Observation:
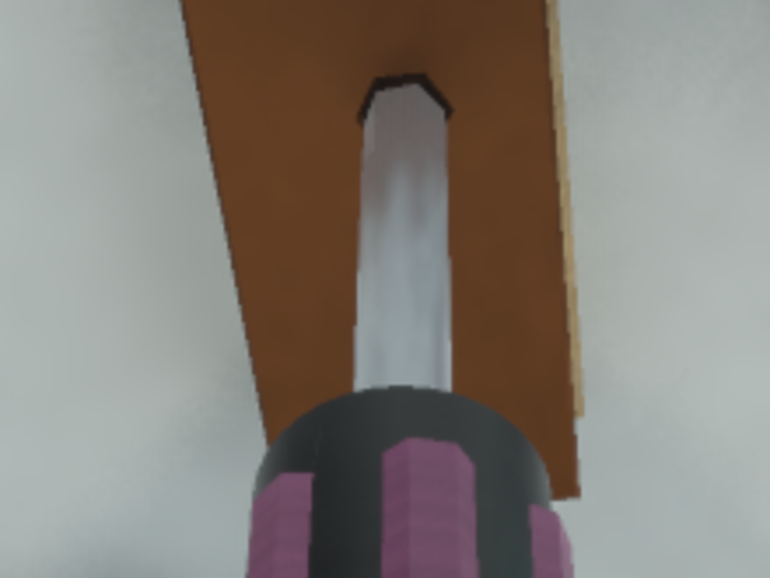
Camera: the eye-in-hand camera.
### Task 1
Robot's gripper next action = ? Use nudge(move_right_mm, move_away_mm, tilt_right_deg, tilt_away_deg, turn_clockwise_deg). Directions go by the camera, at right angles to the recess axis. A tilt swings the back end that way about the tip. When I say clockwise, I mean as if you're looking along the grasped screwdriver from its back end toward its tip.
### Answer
nudge(0.0, 0.0, 0, 0, 6)
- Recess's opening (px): (404, 114)
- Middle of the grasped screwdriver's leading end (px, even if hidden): (404, 117)
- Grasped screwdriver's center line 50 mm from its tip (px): (402, 480)
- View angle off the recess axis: 30 degrees
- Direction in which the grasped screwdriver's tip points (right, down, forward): [0.00, -0.70, 0.71]
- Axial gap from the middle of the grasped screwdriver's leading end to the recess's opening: 0 mm
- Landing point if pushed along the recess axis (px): (404, 114)
